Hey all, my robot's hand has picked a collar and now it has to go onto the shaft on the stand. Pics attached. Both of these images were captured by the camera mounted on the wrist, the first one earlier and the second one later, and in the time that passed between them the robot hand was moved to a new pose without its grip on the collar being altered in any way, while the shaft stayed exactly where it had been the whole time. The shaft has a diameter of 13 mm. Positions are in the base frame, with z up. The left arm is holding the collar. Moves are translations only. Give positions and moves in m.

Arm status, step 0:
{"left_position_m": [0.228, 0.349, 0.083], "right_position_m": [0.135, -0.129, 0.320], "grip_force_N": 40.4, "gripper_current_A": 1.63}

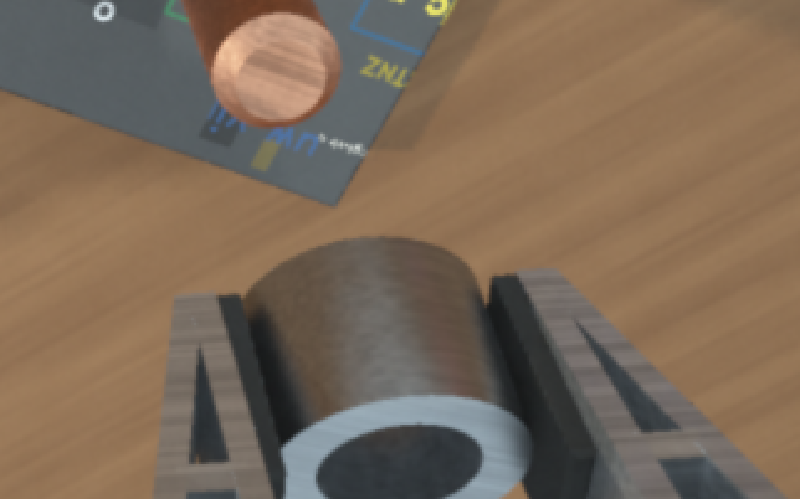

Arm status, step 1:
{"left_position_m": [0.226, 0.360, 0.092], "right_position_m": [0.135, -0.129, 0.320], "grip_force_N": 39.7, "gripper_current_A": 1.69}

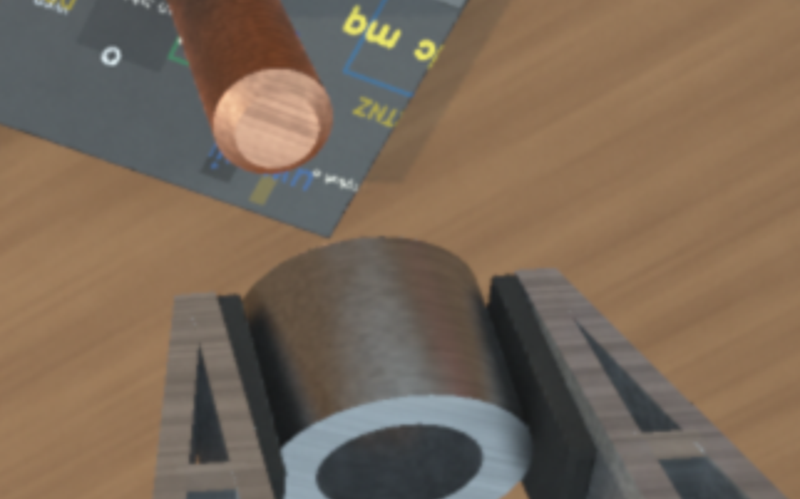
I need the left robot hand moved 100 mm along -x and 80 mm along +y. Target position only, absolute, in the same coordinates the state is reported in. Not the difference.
[0.126, 0.440, 0.092]
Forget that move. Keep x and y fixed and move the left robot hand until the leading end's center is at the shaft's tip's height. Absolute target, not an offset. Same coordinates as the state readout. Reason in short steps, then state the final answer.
Now at [0.226, 0.360, 0.092]
Move by [0.000, 0.000, -0.033]
x: 0.226 + 0.000 = 0.226
y: 0.360 + 0.000 = 0.360
z: 0.092 - 0.033 = 0.059
So: [0.226, 0.360, 0.059]
